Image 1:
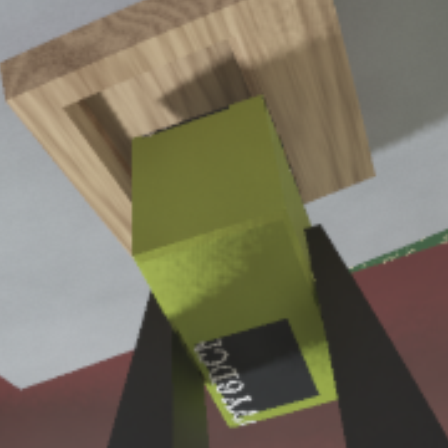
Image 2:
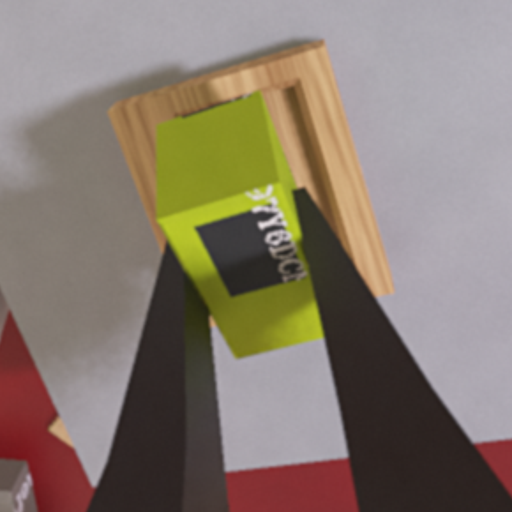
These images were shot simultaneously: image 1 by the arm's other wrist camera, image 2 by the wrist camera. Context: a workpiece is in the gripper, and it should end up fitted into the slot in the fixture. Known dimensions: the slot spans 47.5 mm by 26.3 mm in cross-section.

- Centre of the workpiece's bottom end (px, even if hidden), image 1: (238, 208)
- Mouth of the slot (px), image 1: (196, 154)
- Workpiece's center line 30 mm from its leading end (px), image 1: (254, 329)
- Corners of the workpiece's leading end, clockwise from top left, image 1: (139, 137), (257, 97), (323, 269), (221, 300)
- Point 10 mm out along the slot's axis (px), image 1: (211, 199)
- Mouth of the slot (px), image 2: (268, 195)
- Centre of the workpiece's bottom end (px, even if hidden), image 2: (240, 180)
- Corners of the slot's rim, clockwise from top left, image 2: (184, 118), (293, 87), (349, 269), (245, 290)
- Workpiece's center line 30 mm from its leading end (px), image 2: (254, 278)
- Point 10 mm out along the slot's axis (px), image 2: (264, 212)
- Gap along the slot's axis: 8.4 mm
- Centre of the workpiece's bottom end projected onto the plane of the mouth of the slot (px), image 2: (244, 166)
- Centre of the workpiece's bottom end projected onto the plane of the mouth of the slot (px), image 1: (225, 171)

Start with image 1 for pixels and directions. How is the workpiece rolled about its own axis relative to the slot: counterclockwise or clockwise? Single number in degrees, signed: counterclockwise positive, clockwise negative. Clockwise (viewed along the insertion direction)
1

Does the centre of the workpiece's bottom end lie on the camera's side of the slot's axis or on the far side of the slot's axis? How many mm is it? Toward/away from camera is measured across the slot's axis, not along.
Far side, 8.2 mm

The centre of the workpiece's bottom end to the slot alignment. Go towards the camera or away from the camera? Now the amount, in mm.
Towards, 8.2 mm

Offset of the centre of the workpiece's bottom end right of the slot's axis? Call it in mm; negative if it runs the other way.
4.0

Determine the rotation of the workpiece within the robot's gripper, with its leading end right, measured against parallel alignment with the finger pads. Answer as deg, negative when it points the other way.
0

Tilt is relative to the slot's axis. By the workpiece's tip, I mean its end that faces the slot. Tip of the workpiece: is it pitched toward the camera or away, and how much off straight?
Away, 20°

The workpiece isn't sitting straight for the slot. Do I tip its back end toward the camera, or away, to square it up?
Away

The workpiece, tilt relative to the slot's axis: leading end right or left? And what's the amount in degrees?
Right, 7°

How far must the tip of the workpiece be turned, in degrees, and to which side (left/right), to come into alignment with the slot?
7 degrees, left

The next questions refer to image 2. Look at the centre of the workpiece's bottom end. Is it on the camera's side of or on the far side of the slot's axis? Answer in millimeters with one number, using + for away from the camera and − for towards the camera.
-5.8

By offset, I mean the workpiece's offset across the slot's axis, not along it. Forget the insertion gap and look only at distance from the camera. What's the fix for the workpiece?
Move it away from the camera.
